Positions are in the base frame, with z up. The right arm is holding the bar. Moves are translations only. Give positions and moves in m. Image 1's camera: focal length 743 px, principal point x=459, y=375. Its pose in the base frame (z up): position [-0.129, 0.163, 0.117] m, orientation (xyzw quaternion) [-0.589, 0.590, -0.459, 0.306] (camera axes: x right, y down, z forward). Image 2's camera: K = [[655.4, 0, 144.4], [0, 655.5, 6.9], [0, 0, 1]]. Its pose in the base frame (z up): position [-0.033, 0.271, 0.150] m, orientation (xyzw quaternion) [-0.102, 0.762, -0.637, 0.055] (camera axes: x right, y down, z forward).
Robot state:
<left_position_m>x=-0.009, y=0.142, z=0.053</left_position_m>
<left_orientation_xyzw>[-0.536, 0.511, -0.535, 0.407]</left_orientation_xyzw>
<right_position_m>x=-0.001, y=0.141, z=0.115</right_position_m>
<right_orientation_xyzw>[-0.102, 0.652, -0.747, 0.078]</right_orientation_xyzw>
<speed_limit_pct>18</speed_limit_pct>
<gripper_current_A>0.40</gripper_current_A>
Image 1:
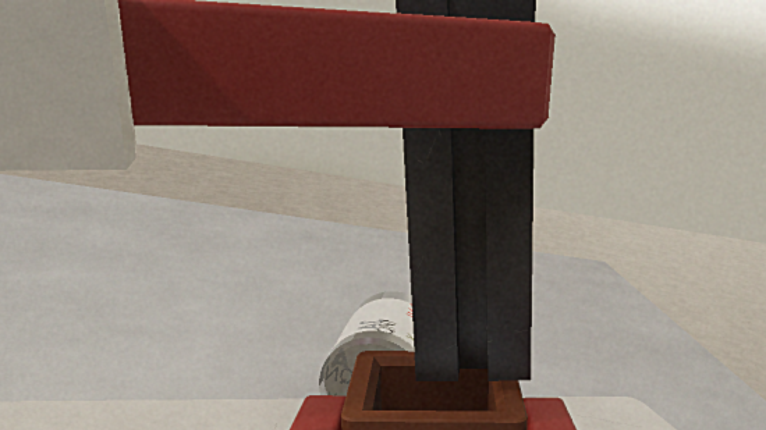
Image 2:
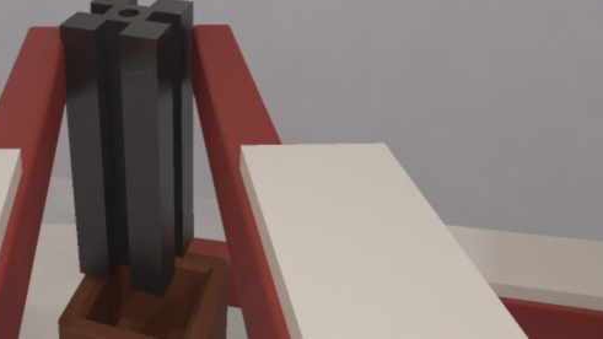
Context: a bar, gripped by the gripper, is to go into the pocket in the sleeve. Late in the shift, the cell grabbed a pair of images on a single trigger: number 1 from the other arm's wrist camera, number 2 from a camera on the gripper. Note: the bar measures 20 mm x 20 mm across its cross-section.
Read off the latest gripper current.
0.40 A
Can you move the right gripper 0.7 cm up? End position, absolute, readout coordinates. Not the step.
x=-0.001, y=0.141, z=0.122
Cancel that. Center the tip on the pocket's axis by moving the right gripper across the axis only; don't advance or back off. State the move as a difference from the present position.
x=-0.004, y=0.008, z=-0.001
